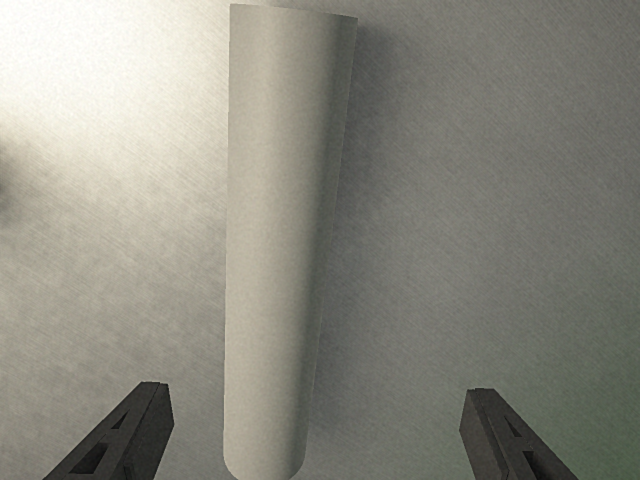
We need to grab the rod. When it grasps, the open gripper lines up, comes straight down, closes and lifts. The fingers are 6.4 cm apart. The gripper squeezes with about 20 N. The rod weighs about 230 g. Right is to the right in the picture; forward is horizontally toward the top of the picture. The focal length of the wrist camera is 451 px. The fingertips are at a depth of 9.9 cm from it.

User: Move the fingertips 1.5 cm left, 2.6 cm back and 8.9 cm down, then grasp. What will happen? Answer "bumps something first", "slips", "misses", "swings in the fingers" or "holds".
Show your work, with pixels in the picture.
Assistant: Open fingertips: [209, 293] and [360, 296]
Their height above the table: 1.8 cm
Way in: clear.
The fingers overlap it by 2.3 cm from their tips.
Width at the pads: 4.0 cm
Once gripped, the pads press on it head-on.
Weight: about 230 g
Center of mass: [276, 279], 0.9 cm horizontally from the middle of where it's gripped
The pads can hold that.
Answer: holds
